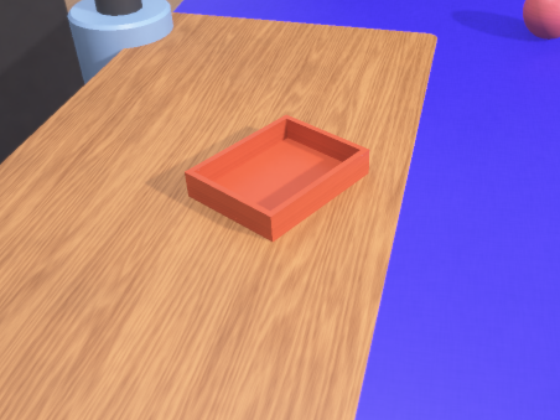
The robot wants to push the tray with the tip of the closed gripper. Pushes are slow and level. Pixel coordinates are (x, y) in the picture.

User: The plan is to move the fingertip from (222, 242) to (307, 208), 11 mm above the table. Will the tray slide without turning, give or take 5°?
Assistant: No
